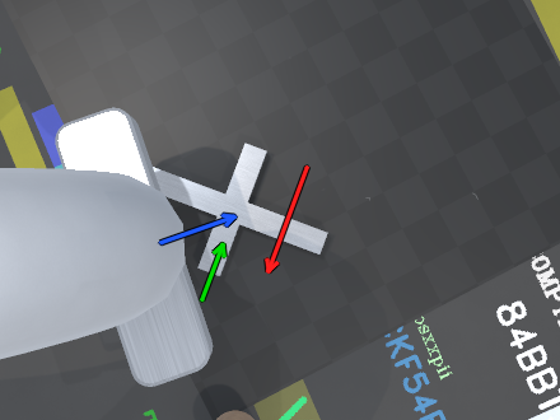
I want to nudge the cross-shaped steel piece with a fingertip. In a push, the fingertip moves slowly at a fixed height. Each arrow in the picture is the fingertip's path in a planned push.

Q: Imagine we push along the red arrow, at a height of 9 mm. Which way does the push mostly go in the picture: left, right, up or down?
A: down

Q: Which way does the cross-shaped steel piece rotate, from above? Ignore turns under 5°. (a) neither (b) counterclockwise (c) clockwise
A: c
